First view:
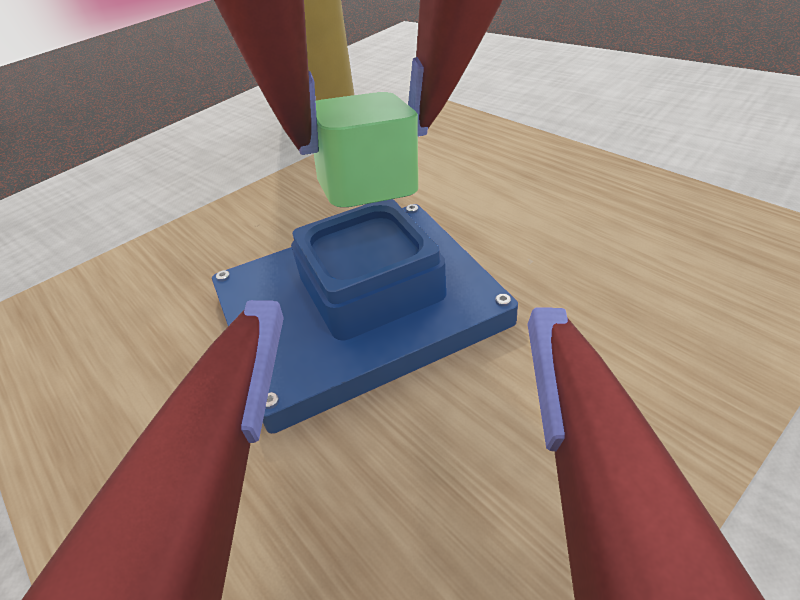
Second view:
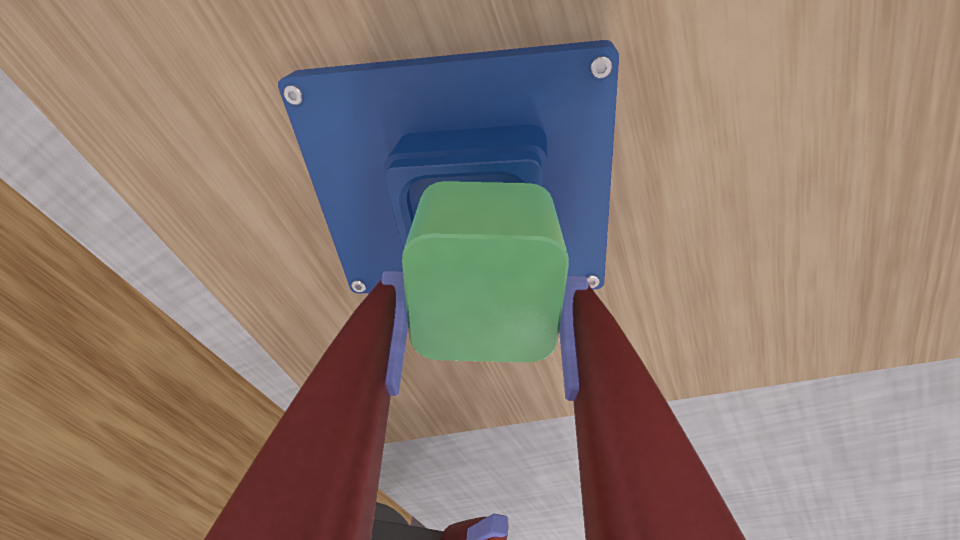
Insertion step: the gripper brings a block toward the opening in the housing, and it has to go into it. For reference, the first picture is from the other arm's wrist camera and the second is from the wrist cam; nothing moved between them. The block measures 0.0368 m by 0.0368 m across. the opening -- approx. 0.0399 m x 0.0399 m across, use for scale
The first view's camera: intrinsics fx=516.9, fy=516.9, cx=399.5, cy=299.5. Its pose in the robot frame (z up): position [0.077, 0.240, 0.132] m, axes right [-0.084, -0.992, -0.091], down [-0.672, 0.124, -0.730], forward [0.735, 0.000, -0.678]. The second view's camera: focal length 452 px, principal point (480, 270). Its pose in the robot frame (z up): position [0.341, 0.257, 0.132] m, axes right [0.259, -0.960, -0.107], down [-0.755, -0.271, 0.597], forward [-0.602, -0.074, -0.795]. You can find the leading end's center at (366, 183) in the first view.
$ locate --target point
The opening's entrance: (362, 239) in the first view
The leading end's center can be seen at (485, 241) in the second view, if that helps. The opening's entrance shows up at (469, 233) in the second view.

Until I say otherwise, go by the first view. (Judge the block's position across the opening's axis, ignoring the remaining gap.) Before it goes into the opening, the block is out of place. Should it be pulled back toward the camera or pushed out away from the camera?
Pulled back

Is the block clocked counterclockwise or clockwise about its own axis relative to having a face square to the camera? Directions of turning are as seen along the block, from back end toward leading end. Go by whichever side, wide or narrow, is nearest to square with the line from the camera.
counterclockwise

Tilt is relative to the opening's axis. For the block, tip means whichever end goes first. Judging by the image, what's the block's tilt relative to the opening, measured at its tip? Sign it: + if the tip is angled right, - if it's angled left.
-3.8°

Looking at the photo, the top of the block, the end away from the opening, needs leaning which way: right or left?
left

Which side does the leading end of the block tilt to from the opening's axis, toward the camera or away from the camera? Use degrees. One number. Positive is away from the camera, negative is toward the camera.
-5.1

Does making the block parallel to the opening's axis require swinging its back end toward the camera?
yes

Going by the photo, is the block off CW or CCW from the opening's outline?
It's off 6.9° CW.

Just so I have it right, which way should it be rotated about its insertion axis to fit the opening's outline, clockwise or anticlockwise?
Anticlockwise

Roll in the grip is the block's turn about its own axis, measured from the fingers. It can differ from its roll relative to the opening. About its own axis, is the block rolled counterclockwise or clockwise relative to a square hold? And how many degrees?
0.0 degrees

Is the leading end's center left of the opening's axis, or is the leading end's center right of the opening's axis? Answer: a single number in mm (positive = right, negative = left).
+5
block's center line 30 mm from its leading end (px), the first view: (360, 110)
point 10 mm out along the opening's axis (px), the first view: (359, 219)
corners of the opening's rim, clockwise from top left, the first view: (303, 231), (385, 203), (426, 247), (336, 282)
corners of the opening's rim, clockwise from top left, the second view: (400, 182), (525, 175), (530, 278), (422, 280)
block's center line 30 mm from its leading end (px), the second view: (484, 303)
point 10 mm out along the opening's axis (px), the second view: (465, 249)
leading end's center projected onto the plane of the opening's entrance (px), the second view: (491, 208)
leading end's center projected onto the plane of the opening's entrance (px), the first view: (372, 222)

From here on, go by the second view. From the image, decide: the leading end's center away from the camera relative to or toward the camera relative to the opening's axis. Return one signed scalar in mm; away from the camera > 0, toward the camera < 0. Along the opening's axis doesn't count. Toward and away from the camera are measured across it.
-11

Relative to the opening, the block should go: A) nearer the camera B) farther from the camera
B
